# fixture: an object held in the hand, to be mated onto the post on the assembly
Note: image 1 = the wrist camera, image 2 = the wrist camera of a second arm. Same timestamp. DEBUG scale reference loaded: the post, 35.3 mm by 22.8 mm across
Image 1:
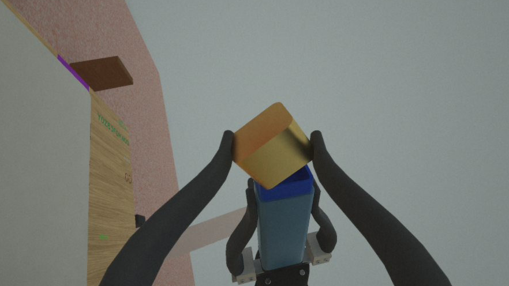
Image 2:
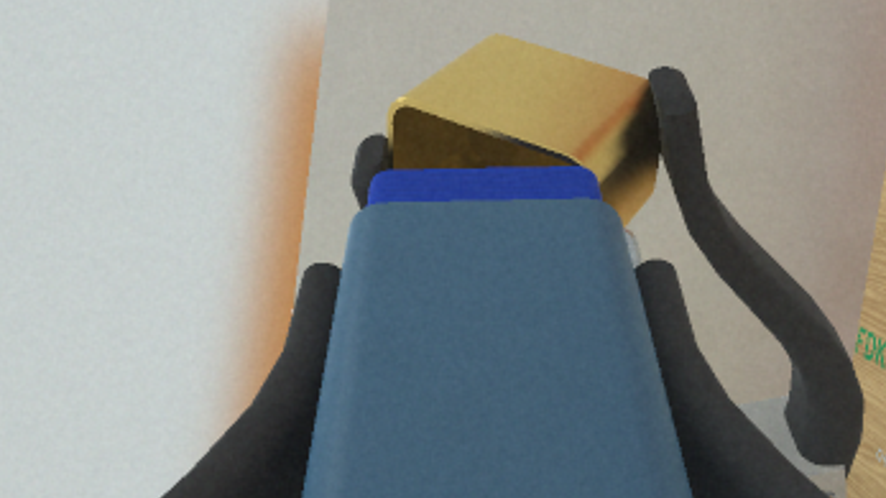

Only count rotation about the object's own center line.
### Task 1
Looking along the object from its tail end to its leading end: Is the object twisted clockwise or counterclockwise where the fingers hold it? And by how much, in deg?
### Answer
19.8° counterclockwise
